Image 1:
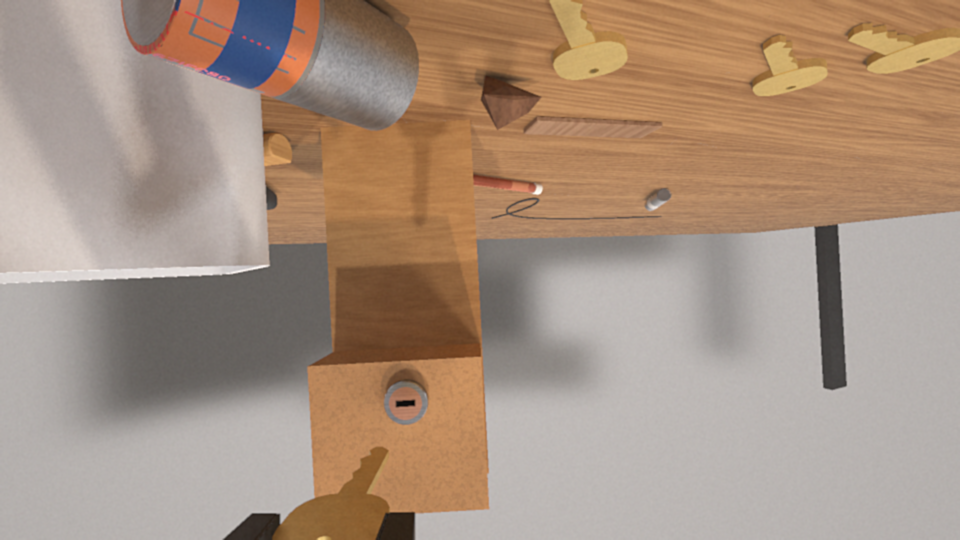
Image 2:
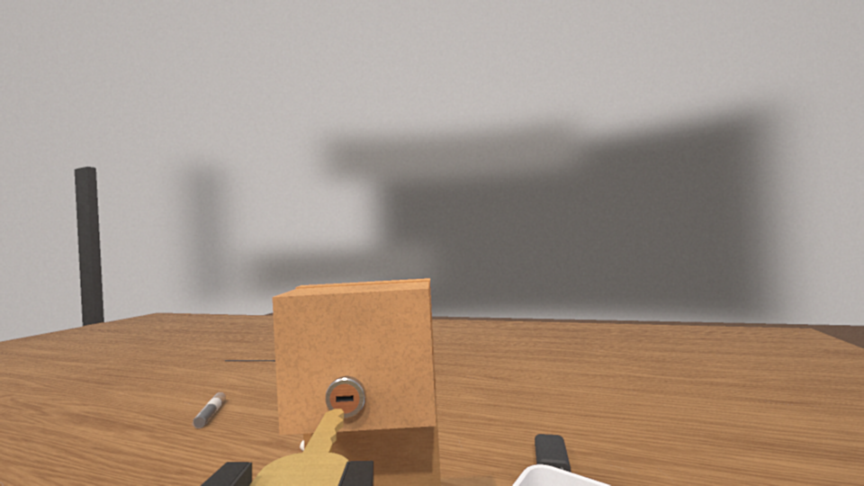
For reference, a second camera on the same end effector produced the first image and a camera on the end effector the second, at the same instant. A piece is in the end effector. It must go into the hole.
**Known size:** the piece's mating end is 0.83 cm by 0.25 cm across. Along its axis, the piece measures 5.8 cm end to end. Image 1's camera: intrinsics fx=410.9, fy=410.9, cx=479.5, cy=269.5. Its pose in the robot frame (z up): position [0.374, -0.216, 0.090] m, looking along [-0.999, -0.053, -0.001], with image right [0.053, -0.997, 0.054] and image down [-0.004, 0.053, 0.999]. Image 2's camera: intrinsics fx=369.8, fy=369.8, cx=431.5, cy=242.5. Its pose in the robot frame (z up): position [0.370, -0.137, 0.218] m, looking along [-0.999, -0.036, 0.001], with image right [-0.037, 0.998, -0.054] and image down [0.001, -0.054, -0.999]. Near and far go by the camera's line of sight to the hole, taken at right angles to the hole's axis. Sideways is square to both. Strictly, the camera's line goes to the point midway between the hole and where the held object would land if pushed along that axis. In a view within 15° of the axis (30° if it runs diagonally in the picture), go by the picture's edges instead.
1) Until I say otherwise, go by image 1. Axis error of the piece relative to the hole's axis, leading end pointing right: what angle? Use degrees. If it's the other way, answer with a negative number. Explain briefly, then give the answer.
Leading end at (379, 450)
30 mm back along its center line: (353, 495)
If it were straight, that would be at (354, 495)
The difference has a component of 1.2 px left
At about 3.46 px/mm, that's 1.2 / 3.46 = 0.3 mm
Its back end leans asin(0.3 / 30) = 1° that way, so its leading end points right
Answer: 1

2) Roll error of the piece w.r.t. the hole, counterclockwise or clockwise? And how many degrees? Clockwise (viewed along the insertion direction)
Clockwise, 3°

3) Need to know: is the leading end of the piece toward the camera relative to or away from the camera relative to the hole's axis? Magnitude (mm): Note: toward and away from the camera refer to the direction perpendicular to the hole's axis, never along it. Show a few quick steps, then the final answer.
Image 1: leading end at (379, 450), hole at (405, 403)
Image 2: leading end at (338, 412), hole at (344, 398)
Let g be the gap along the axis, d the offset away from image 1's camera, and s the offset to the right in image 1
s ≈ -0.3 mm
In image 1 it looks 18.2 mm out along the axis: 0.34 g + 0.94 d = 18.2
In image 2 it looks 5.4 mm out along the axis: 0.43 g - 0.9 d = 5.4
Solving: g = 30.2 mm, d = 8.4 mm
Answer: Away, 8.4 mm
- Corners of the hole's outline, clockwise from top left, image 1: (395, 400), (415, 399), (415, 406), (395, 407)
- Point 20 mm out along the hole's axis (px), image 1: (396, 420)
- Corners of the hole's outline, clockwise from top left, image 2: (335, 396), (353, 395), (353, 401), (335, 402)
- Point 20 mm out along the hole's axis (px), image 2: (334, 418)
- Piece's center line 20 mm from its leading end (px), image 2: (325, 438)
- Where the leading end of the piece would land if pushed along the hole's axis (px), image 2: (353, 383)
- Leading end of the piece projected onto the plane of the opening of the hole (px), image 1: (395, 420)
